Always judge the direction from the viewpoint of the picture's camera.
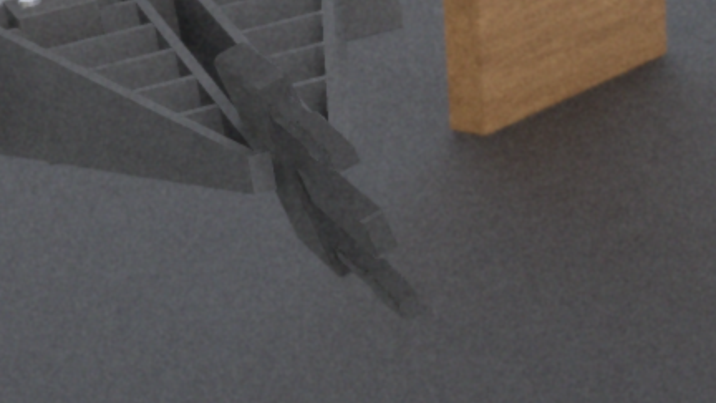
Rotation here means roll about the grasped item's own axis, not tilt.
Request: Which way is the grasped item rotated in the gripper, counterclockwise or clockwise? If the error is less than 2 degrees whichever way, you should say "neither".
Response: counterclockwise
